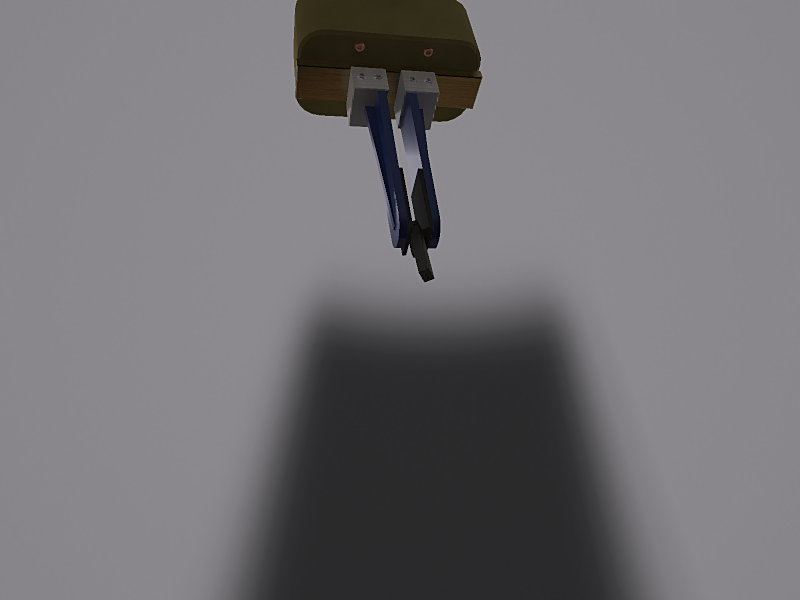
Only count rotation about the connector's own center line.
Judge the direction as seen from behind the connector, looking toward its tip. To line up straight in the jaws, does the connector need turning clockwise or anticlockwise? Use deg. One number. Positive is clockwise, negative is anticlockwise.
-31

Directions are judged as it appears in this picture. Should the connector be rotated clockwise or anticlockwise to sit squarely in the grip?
clockwise

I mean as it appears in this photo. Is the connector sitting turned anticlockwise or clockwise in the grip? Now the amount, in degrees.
anticlockwise, 31°
